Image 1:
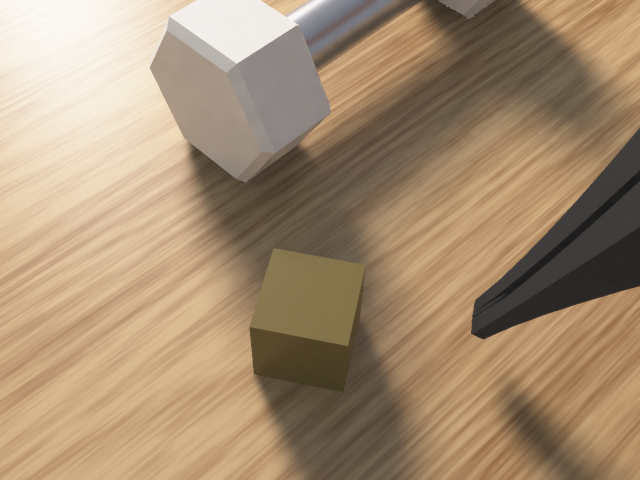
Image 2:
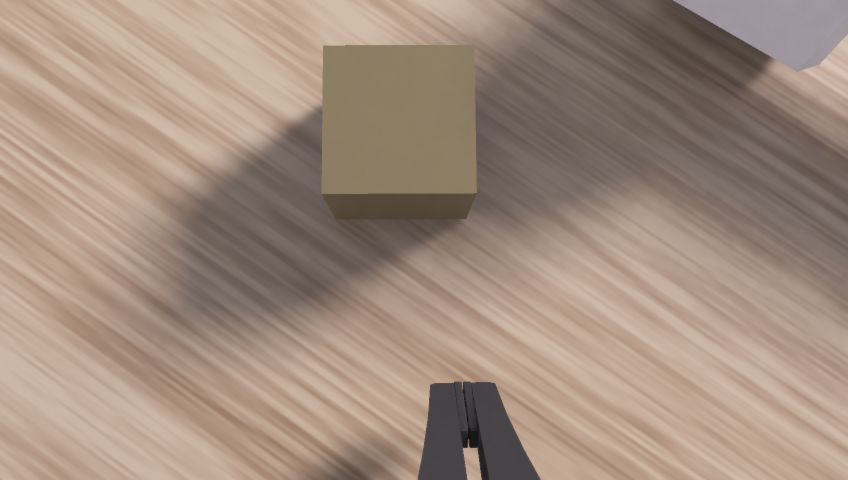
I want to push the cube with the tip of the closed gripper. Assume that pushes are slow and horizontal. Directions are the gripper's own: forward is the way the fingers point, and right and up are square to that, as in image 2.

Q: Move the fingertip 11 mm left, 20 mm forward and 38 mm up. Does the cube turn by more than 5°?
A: No.

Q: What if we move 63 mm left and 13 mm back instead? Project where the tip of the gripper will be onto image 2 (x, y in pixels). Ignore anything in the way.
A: [112, 437]
